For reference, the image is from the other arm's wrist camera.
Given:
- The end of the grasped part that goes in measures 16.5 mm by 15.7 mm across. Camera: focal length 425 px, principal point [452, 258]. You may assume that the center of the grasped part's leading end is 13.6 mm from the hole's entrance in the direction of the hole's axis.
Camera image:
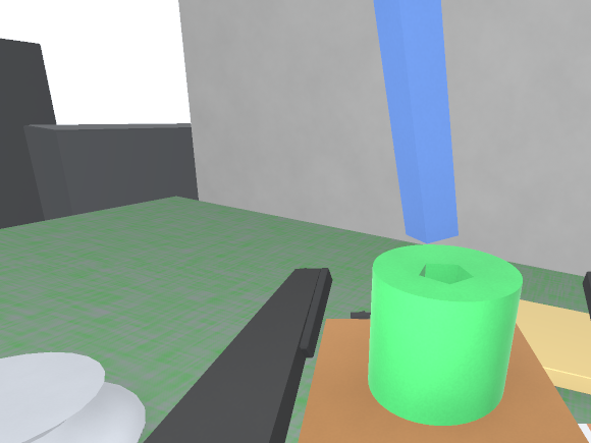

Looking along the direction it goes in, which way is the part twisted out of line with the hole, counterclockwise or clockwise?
It's twisted 20.8° clockwise out of line.
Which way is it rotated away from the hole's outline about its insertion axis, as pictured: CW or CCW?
CW
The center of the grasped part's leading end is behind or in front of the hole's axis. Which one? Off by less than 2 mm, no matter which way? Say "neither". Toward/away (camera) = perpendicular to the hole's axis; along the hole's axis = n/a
neither
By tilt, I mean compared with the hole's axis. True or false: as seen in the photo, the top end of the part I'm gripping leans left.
True
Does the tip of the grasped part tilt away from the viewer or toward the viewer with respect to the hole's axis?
away
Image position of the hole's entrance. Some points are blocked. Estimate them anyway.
[445, 272]
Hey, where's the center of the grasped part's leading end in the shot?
[434, 231]
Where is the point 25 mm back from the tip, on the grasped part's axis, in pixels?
[425, 150]
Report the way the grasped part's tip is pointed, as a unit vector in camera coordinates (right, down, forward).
[0.07, 0.88, 0.47]
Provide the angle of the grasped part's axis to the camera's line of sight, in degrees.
65.8
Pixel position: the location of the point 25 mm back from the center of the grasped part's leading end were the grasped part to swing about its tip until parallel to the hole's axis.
[441, 148]
